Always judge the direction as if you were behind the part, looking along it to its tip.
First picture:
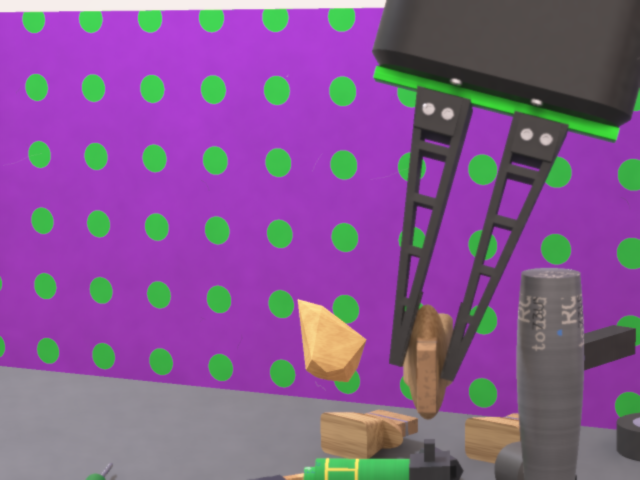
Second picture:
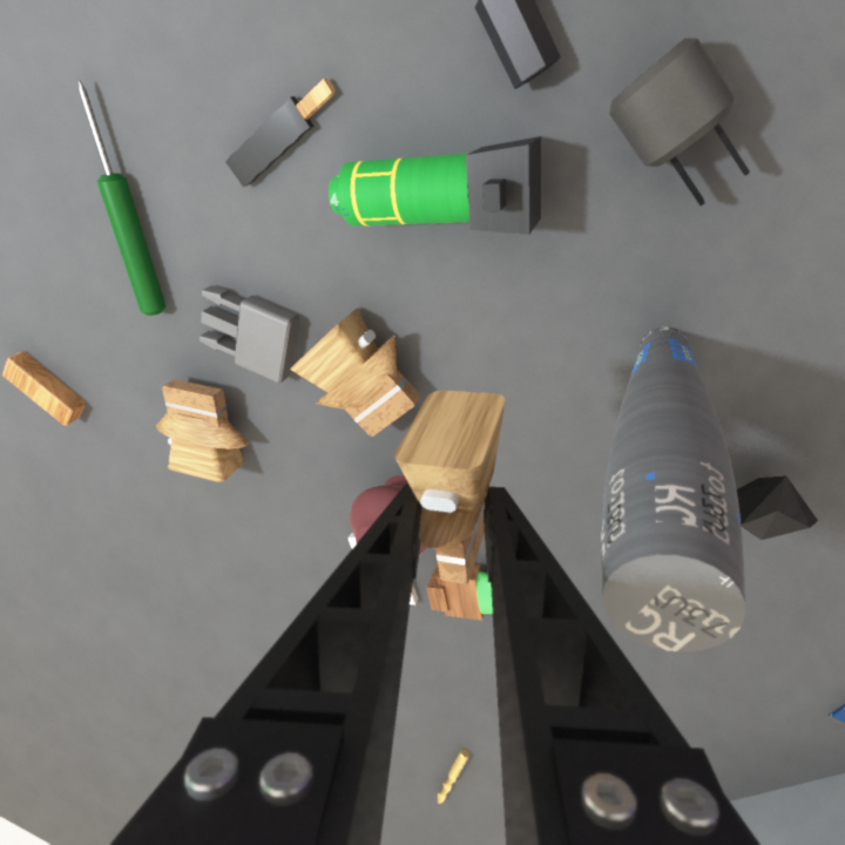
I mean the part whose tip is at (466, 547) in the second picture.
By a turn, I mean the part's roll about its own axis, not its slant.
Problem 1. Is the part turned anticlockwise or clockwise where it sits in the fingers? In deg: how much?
Clockwise, 14 degrees
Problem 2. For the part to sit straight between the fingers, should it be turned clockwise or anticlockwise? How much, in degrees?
Anticlockwise, 14 degrees
